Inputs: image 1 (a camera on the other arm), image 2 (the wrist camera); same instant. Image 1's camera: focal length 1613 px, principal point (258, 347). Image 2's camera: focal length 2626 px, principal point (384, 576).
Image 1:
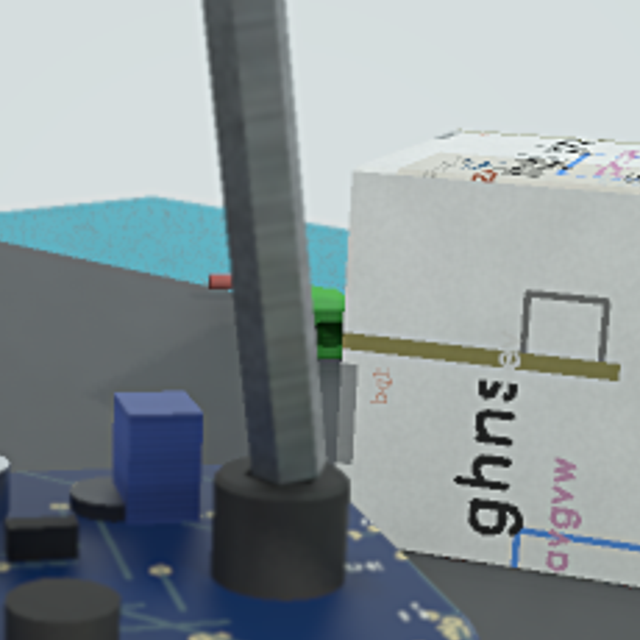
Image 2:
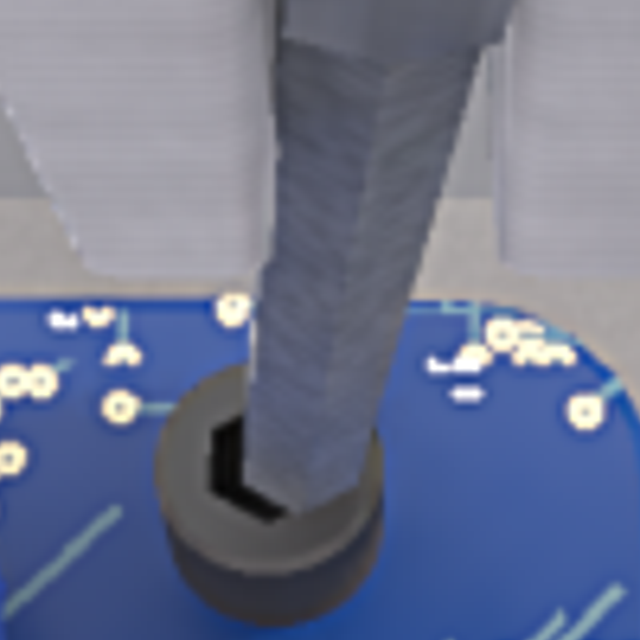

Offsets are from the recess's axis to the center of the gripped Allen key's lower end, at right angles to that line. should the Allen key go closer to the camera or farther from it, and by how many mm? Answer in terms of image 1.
farther from the camera, 1.2 mm

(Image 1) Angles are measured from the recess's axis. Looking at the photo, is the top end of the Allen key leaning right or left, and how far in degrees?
Left, 8°

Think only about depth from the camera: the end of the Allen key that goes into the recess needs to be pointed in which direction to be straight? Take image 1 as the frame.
Toward the camera

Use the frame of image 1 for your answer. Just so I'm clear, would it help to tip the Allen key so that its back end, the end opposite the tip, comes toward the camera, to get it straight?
No

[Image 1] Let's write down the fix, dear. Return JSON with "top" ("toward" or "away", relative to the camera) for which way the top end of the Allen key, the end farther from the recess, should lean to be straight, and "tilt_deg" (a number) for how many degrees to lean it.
{"top": "away", "tilt_deg": 7}
